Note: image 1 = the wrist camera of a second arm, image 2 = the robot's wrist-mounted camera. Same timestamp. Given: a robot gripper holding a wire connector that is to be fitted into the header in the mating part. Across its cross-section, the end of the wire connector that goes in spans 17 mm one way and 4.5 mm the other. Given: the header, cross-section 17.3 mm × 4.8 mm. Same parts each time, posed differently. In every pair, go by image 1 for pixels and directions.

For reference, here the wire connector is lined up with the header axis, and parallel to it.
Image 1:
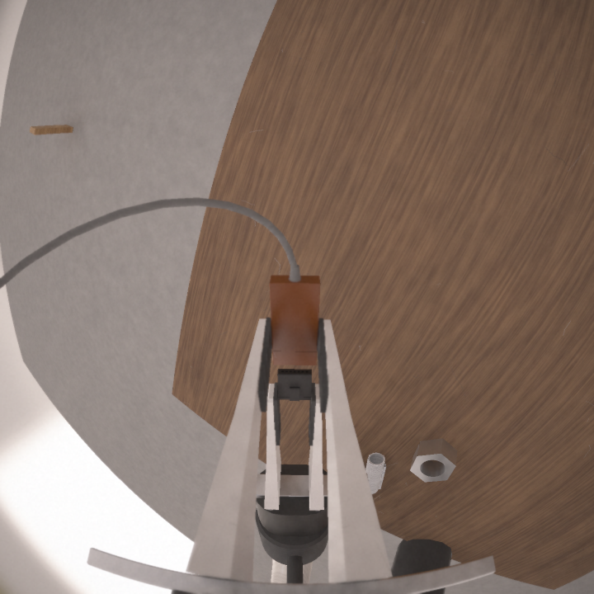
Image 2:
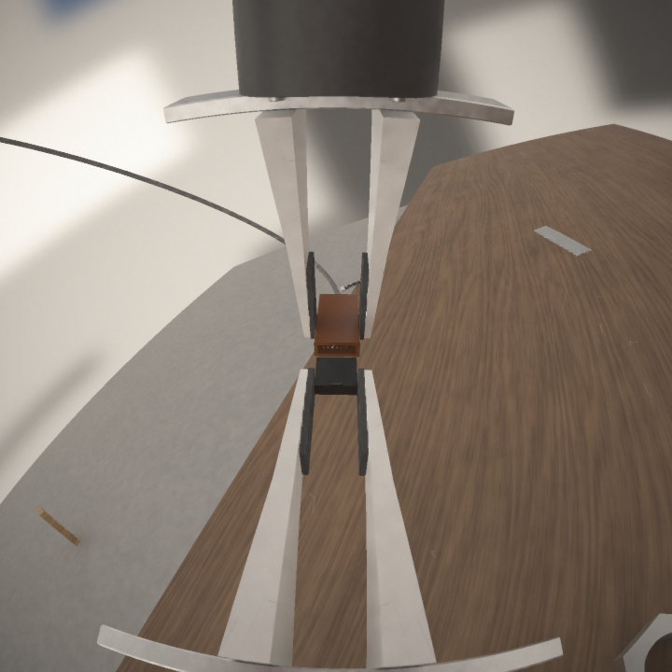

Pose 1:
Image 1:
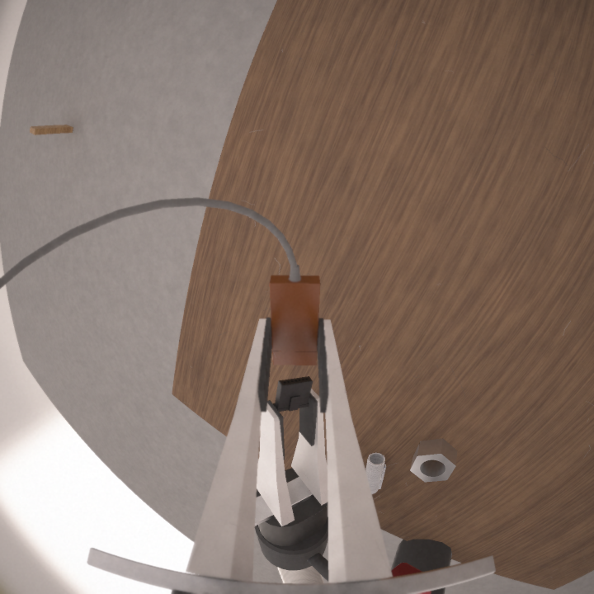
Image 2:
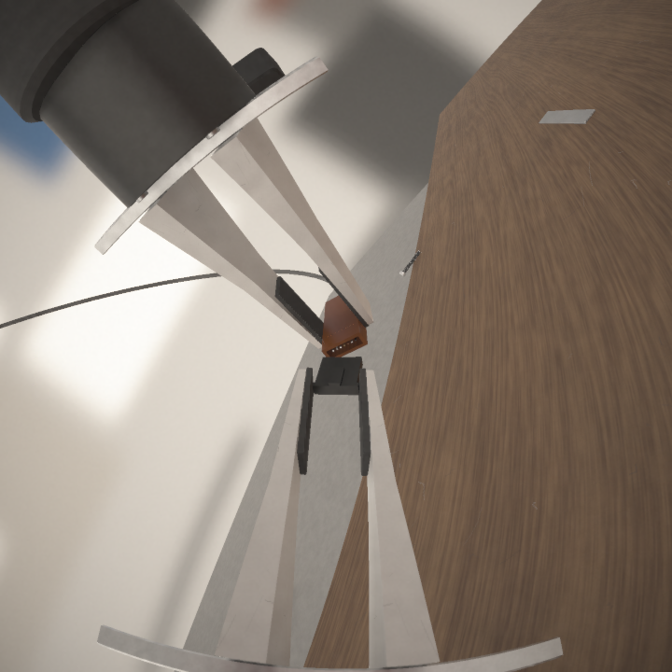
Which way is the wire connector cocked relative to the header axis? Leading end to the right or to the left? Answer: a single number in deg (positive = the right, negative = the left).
8
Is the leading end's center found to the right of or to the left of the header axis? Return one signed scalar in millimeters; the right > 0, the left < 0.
0.6
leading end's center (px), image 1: [295, 380]
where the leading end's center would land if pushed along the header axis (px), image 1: [296, 362]
